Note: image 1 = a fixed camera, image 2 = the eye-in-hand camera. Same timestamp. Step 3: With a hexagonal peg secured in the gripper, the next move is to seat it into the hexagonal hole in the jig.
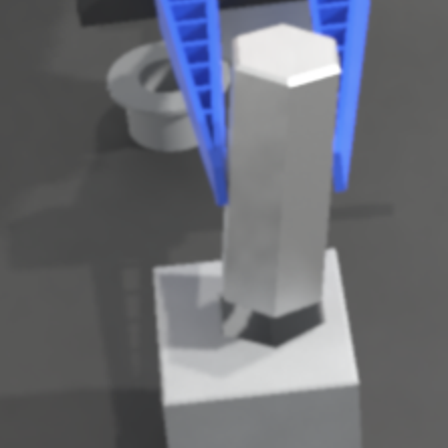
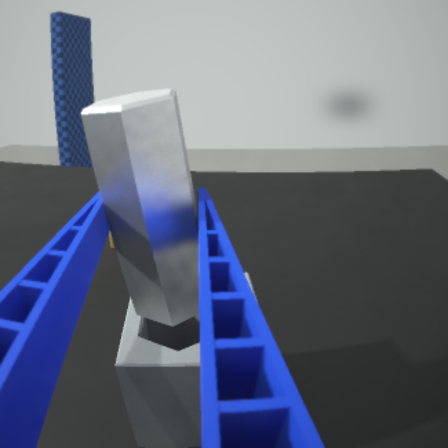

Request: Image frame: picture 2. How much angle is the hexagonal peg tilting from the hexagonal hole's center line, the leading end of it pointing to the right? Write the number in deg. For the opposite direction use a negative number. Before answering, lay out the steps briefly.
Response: Leading end at (175, 300)
50 mm back along its center line: (146, 177)
If it were straight, that would be at (165, 172)
The difference has a component of 19.4 px to the left
At about 3.15 px/mm, that's 19.4 / 3.15 = 6.2 mm
Its back end leans asin(6.2 / 50) = 7° that way, so its leading end points to the right
=> 7
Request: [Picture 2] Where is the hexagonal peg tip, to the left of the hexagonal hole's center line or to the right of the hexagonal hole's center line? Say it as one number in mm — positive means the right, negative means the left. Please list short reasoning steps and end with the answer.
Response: Leading end at (175, 300), hexagonal hole at (178, 321)
Gap along the axis ≈ 9.2 mm
Pushed straight in, it lands at (177, 318)
Its miss has a component of 1.3 px to the left
Scale that way ≈ 2.65 px/mm
Offset = 1.3 / 2.65 = 0.5 mm
=> -0.5
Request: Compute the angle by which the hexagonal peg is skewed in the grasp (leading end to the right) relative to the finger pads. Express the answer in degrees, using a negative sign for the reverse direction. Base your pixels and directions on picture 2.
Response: 9
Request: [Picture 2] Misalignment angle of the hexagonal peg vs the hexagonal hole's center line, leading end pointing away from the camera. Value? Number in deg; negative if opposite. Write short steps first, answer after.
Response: Leading end at (175, 300)
50 mm back along its center line: (146, 177)
If it were straight, that would be at (165, 172)
The difference has a component of 2.7 px nearer to the camera
At about 0.86 px/mm, that's 2.7 / 0.86 = 3.1 mm
Its back end leans asin(3.1 / 50) = 4° that way, so its leading end points further from the camera
=> 4
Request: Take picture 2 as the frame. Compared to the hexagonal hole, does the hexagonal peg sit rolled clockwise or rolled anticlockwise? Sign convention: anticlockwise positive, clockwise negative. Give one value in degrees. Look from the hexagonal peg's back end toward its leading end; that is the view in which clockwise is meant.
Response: -2
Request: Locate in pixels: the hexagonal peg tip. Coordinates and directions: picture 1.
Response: (271, 287)
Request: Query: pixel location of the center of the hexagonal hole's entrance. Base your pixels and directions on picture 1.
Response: (270, 308)
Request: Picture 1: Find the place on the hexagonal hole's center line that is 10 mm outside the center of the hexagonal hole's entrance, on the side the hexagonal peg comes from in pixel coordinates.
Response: (268, 281)
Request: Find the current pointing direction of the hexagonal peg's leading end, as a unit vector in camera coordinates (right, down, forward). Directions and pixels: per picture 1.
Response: [-0.07, 0.85, 0.52]
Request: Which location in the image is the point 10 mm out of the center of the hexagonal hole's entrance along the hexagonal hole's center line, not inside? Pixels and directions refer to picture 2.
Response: (176, 301)
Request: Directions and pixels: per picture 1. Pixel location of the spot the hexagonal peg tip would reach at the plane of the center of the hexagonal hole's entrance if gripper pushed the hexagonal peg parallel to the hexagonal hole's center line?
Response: (273, 312)
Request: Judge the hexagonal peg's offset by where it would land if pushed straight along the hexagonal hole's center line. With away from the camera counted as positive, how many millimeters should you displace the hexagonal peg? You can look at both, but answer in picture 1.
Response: 1.7 mm
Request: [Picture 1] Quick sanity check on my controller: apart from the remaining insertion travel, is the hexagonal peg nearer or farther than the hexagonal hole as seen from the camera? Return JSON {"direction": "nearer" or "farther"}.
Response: {"direction": "nearer"}
